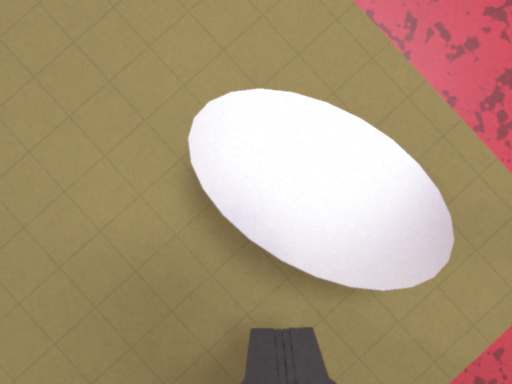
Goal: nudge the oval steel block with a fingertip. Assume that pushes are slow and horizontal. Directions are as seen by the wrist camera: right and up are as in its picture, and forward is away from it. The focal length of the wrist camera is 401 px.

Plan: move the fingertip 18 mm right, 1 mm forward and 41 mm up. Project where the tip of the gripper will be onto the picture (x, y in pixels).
[330, 230]

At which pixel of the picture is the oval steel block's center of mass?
[312, 191]

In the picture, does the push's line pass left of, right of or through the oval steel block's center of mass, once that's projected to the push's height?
Right of it

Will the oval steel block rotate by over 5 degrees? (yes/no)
yes

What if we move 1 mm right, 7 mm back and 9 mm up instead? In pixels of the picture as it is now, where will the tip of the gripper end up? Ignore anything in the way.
[285, 326]

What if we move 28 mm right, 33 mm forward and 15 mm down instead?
[338, 348]
